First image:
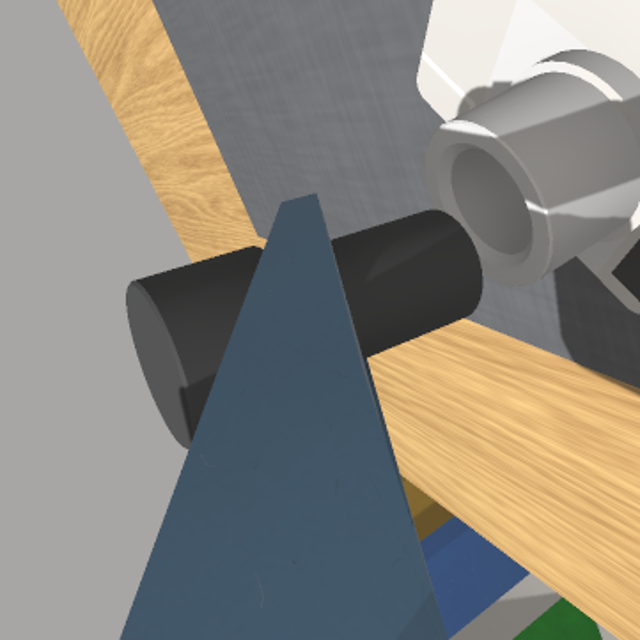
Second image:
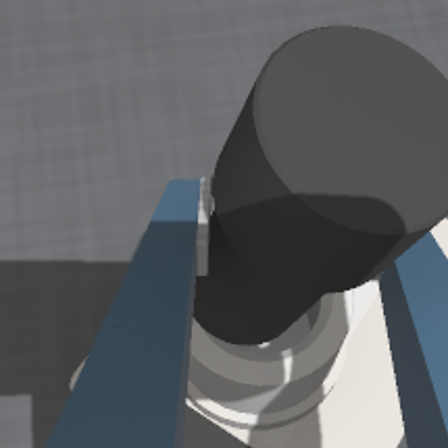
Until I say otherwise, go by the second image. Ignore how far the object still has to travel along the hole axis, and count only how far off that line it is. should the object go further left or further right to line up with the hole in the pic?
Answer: further right
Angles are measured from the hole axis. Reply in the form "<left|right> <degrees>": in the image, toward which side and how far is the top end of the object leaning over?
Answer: right 13
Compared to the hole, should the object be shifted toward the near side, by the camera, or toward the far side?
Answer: Toward the far side, 4 mm.
